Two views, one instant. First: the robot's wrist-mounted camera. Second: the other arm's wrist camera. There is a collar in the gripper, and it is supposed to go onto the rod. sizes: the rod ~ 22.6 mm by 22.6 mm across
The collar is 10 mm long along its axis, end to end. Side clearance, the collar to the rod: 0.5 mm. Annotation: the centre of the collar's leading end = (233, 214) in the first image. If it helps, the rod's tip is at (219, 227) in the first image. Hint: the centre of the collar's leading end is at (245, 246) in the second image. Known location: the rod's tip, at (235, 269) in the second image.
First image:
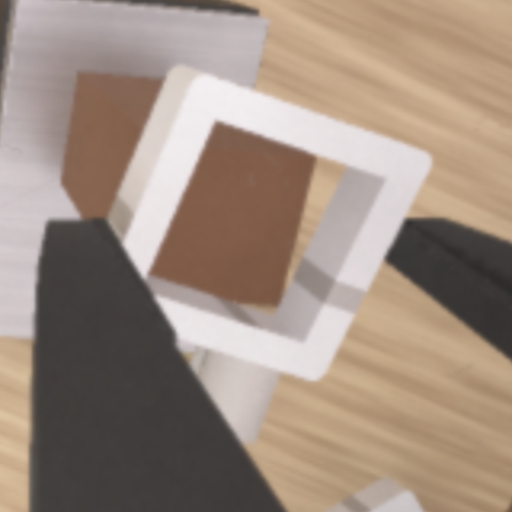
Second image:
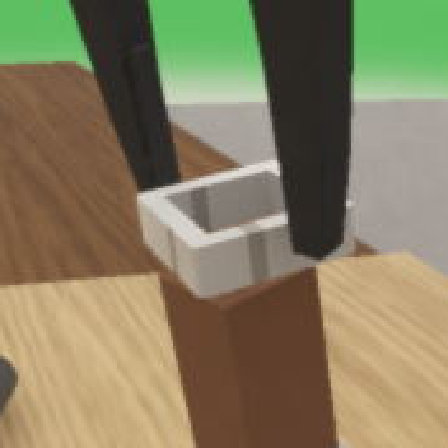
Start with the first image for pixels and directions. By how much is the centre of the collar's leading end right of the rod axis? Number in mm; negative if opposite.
0.4
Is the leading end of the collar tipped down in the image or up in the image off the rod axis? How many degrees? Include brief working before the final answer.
Leading end at (233, 214)
10 mm back along its center line: (260, 235)
If it were straight, that would be at (259, 238)
The difference has a component of 3.0 px up in the image
At about 7.48 px/mm, that's 3.0 / 7.48 = 0.4 mm
Its rear end leans asin(0.4 / 10) = 2° that way, so its leading end points down in the image
Final answer: Down, 2 degrees
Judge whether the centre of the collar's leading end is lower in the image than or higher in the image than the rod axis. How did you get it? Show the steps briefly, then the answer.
Leading end at (233, 214), rod at (219, 227)
Gap along the axis ≈ 3.8 mm
Pushed straight on, it lands at (224, 206)
Its miss has a component of 20.9 px up in the image
Scale that way ≈ 6.79 px/mm
Offset = 20.9 / 6.79 = 3.1 mm
Final answer: Higher
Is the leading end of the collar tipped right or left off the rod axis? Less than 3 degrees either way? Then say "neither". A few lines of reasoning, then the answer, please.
Leading end at (233, 214)
10 mm back along its center line: (260, 235)
If it were straight, that would be at (259, 238)
The difference has a component of 1.1 px right
At about 7.84 px/mm, that's 1.1 / 7.84 = 0.1 mm
Its rear end leans asin(0.1 / 10) = 1° that way, so its leading end points left
Final answer: neither
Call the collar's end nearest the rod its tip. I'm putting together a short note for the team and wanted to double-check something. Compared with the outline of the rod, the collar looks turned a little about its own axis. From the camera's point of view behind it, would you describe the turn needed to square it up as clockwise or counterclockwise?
Counterclockwise
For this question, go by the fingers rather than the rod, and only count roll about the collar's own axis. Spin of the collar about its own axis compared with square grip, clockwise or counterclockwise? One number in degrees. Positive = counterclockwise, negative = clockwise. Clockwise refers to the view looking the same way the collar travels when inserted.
-19
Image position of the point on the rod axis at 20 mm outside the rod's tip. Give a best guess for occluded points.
(271, 278)
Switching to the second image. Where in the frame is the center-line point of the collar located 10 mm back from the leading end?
(240, 200)
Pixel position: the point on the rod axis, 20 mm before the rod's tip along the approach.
(220, 176)
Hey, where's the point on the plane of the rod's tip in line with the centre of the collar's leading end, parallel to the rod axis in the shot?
(248, 263)
